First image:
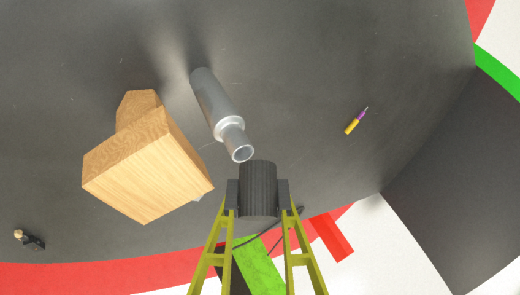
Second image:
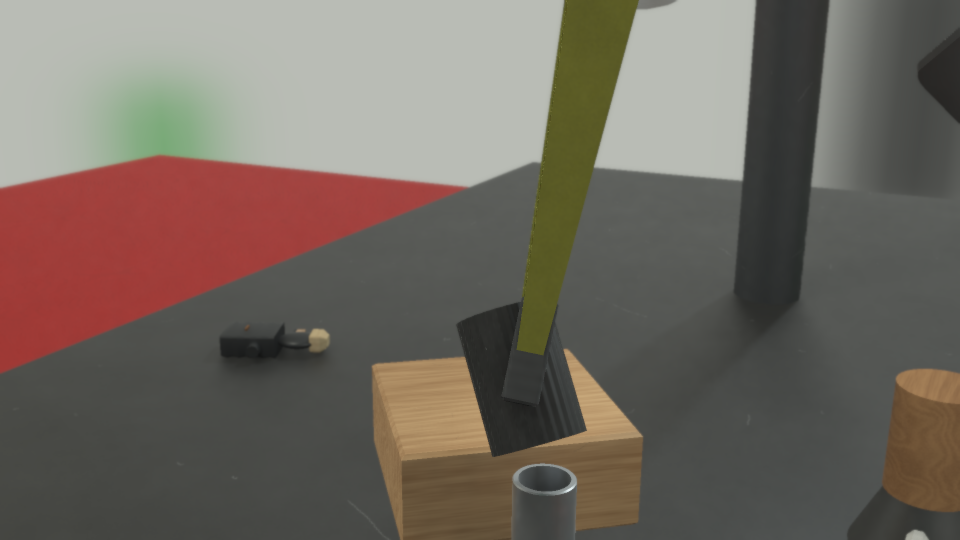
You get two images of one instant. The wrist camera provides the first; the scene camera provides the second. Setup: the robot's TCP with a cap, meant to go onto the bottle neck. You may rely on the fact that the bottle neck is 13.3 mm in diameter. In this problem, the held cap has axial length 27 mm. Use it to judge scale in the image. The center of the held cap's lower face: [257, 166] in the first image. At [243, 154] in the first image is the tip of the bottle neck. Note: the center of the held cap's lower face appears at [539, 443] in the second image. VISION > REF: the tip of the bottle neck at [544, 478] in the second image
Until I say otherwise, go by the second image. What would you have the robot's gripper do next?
Swing the cap's back end 17° to the right and 25° nearer to the camera, pivoting on its leading end. Shift the cap 1.2 mm to the right and 4.0 mm further from the camera. Then slide it straight on.
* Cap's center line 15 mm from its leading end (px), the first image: [257, 194]
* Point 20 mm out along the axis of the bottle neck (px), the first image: [259, 182]
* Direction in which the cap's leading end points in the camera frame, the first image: [0.00, -0.90, 0.43]
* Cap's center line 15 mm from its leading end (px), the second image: [519, 370]
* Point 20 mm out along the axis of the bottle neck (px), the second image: [547, 388]
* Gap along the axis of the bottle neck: 9.7 mm
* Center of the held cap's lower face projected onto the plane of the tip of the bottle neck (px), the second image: [538, 487]
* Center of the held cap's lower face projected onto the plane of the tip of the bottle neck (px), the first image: [250, 153]
